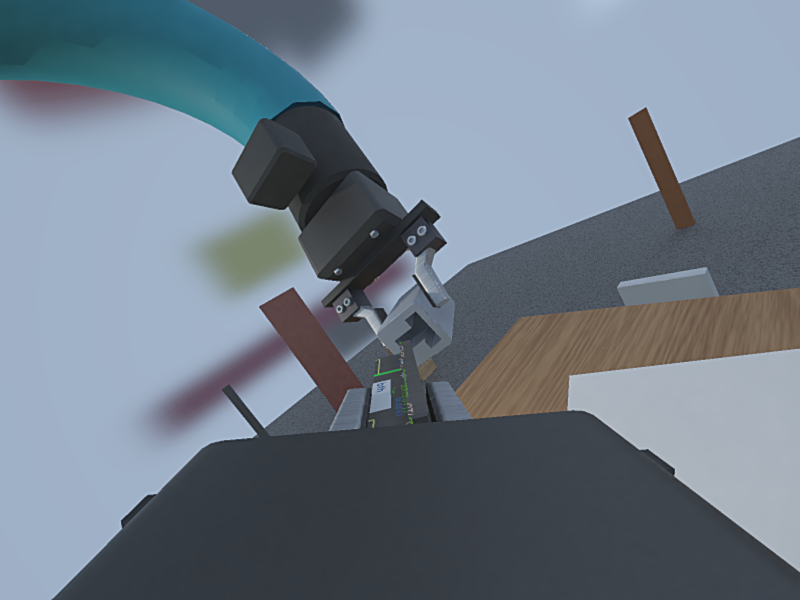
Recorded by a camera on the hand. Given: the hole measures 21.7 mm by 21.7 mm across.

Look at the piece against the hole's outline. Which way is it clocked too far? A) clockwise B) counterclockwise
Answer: A
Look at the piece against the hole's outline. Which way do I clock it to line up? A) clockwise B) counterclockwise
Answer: B
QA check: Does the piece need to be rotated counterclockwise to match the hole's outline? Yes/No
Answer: Yes
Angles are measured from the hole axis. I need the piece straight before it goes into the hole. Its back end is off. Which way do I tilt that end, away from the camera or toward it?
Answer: Away from the camera.
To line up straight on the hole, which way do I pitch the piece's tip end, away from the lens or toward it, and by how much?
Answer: Toward the lens, 16°
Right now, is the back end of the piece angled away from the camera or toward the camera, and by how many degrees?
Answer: Toward the camera, 16 degrees
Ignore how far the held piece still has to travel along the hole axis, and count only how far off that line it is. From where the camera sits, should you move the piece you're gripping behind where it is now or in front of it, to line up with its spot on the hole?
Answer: In front
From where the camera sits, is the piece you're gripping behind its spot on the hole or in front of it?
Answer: Behind
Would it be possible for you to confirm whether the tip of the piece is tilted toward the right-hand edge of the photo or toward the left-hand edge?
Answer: It is tilted toward the left-hand edge.
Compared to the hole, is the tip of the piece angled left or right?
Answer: Left.
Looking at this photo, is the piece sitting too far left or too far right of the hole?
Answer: It's sitting too far left.
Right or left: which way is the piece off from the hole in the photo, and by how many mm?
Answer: Left, 4 mm
